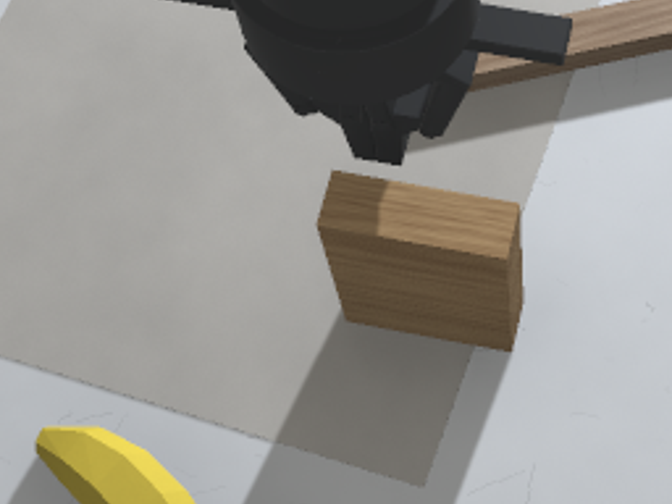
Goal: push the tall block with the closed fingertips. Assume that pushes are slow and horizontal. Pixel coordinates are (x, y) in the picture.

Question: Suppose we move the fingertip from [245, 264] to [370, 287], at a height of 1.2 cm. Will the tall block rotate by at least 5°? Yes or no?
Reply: No
